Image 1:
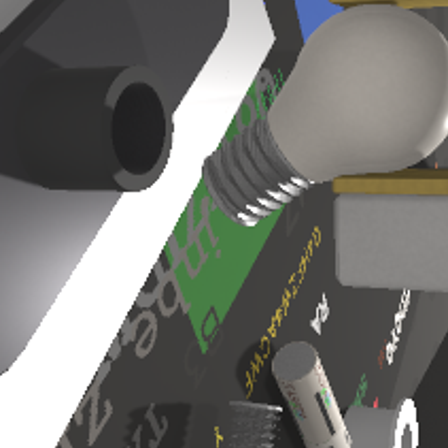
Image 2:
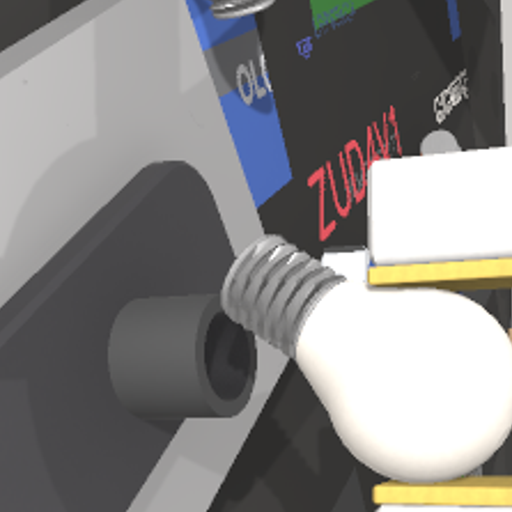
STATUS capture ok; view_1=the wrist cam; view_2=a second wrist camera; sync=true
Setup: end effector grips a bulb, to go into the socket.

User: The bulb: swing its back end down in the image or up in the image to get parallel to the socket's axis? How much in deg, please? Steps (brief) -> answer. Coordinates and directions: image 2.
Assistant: Leading end at (252, 275)
30 mm back along its center line: (422, 385)
If it were straight, that would be at (456, 261)
The difference has a component of 121.6 px down in the image
At about 7.57 px/mm, that's 121.6 / 7.57 = 16.1 mm
Its back end leans asin(16.1 / 30) = 32° that way, so its leading end points up in the image
Answer: up, 32 degrees
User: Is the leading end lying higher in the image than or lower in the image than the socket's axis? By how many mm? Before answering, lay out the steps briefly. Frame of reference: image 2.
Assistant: Leading end at (252, 275), socket at (228, 355)
Gap along the axis ≈ 9.7 mm
Pushed straight in, it lands at (192, 279)
Its miss has a component of 77.9 px up in the image
Scale that way ≈ 6.65 px/mm
Offset = 77.9 / 6.65 = 11.7 mm
Answer: higher, 11.7 mm
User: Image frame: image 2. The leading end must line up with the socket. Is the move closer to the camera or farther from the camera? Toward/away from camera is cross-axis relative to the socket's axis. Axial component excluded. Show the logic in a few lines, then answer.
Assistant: Image 2: leading end at (252, 275), socket at (228, 355)
Image 1: leading end at (228, 191), socket at (140, 128)
Let g be the gap along the axis, d the offset away from image 2's camera, and s the offset downward in image 2
s ≈ -11.7 mm
In image 2 it looks 3.8 mm out along the axis: 0.87 g + 0.48 d + 0.02 s = 3.8
In image 1 it looks 14.0 mm out along the axis: 0.83 g - 0.55 d - 0.08 s = 14.0
Solving: g = 9.7 mm, d = -9.1 mm
Answer: farther
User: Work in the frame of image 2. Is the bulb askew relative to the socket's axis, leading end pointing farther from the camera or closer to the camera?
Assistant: farther
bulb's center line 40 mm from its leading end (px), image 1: (429, 51)
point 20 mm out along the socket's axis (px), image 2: (347, 351)
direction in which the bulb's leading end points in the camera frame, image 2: [-0.80, -0.52, 0.29]
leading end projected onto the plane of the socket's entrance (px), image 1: (176, 190)
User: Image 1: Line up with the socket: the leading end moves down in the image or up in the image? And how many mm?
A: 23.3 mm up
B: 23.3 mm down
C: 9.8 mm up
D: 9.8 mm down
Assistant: C
